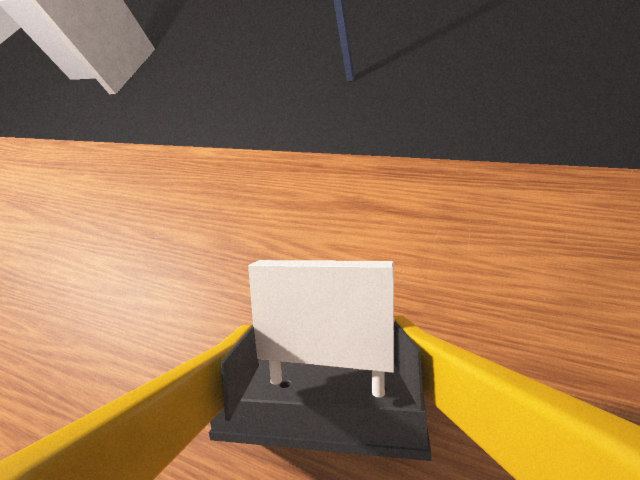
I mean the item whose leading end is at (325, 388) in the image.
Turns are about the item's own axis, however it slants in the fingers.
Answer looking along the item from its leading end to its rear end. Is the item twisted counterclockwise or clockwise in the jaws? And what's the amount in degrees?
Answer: Counterclockwise, 15 degrees

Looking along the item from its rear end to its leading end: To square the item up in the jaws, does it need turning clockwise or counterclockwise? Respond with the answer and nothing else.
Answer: Counterclockwise

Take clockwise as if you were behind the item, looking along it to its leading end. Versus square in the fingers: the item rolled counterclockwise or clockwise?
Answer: Clockwise

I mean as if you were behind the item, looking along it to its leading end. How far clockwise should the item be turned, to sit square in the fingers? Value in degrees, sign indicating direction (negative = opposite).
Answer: -15
